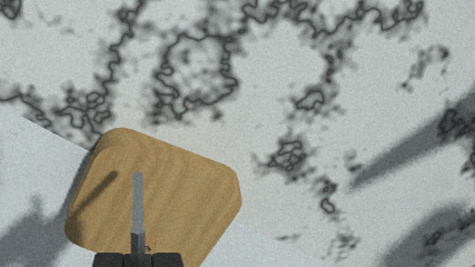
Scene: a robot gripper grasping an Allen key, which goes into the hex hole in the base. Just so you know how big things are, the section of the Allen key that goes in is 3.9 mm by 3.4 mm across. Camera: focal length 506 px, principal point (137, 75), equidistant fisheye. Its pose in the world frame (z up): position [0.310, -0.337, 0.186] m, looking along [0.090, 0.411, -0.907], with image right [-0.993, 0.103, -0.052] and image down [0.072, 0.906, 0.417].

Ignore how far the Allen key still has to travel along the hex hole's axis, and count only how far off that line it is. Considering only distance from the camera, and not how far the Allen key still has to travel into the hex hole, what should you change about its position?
Move it farther from the camera

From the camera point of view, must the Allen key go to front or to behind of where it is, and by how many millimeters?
To behind, 53.1 mm

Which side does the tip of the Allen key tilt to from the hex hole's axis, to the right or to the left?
left

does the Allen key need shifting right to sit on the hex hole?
yes

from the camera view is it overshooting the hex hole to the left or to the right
to the left

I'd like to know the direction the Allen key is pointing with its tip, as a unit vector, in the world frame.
[0.06, 0.10, -0.99]

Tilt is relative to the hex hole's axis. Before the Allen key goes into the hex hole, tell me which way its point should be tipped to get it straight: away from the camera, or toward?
Toward

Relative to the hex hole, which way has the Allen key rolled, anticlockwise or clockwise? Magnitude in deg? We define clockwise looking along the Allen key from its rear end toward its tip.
Hard to tell from this view: probably between 9° anticlockwise and 51° anticlockwise. I'd look again from closer, or from another side.

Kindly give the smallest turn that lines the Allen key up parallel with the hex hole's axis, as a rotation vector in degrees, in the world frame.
[-6, 4, 0]

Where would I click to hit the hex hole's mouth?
(145, 249)

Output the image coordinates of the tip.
(137, 175)

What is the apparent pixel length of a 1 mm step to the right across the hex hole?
2.2

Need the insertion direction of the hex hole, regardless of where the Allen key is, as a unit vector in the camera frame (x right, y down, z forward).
[0.05, -0.42, 0.91]

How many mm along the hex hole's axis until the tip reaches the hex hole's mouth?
15.6 mm

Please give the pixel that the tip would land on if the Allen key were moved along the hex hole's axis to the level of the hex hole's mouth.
(140, 151)

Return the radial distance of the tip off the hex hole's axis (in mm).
53.3 mm
